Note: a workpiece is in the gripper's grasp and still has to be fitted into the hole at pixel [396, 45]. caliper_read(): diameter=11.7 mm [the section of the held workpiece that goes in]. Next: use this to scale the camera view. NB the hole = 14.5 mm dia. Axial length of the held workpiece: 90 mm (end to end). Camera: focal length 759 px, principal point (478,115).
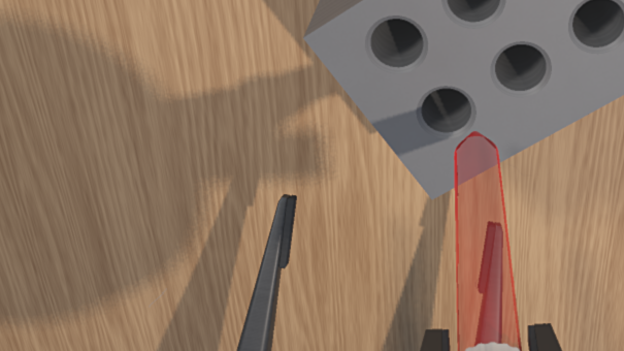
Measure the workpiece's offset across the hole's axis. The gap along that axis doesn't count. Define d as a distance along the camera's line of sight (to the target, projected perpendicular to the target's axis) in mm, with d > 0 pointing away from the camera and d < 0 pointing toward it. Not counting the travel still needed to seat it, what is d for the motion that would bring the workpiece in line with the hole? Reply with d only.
-20
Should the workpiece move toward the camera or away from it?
toward
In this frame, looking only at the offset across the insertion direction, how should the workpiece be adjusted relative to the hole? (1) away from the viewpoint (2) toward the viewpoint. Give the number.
2
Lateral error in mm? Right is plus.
22 mm
